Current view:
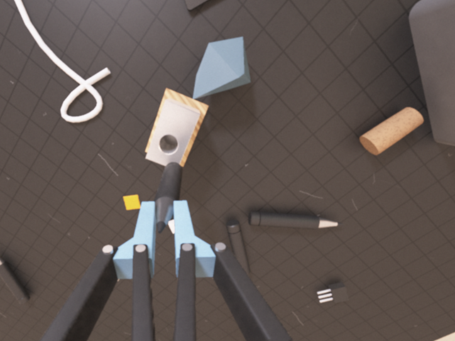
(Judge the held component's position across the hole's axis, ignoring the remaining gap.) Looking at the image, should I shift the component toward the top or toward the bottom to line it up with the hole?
Shift it toward the top of the image.

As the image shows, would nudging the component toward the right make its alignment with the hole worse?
Yes

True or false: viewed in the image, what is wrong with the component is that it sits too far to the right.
True
